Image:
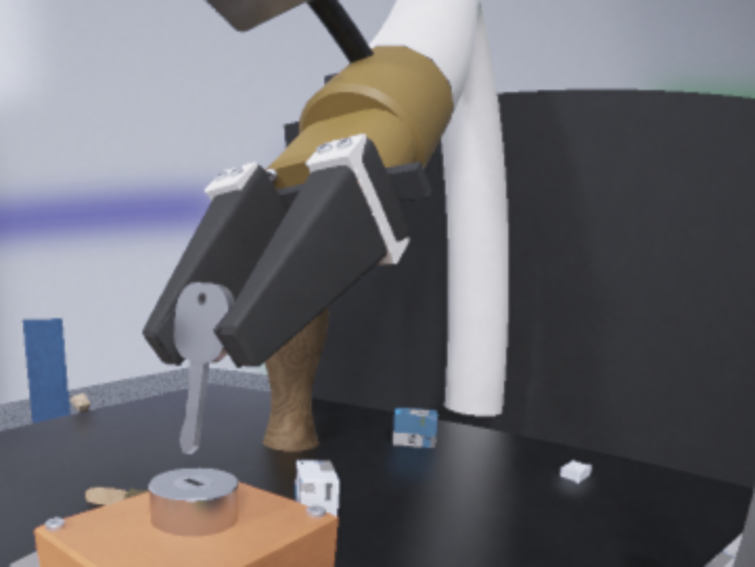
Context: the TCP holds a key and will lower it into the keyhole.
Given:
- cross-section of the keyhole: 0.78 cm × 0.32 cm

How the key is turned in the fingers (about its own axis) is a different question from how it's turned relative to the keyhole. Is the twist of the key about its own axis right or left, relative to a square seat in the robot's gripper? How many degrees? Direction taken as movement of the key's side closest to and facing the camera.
Unclear from this view: probably between 23 deg left and 21 deg right. A closer look or another angle would help.
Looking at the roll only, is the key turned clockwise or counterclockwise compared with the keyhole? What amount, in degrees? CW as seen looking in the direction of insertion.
Can't tell exactly from this view: probably between 12 deg clockwise and 32 deg counterclockwise. I'd look again from closer, or from another side.
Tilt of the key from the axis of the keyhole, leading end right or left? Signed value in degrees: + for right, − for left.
-9
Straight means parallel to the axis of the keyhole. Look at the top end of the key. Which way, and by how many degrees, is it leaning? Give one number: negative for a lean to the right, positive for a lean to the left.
-9°
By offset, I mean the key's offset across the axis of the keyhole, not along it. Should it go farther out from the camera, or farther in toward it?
Farther out from the camera, 4.2 mm.
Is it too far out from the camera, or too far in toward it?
Too far in toward the camera, 4.2 mm.
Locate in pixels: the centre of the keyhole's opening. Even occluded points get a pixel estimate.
[193, 482]
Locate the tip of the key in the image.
[187, 452]
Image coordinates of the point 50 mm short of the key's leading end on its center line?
[206, 293]
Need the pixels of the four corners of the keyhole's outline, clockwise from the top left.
[182, 480], [189, 478], [205, 484], [198, 486]
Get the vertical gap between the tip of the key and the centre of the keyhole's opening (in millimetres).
11.5 mm
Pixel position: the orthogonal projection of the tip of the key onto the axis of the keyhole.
[192, 448]
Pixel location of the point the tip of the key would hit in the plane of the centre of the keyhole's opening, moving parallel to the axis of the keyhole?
[188, 487]
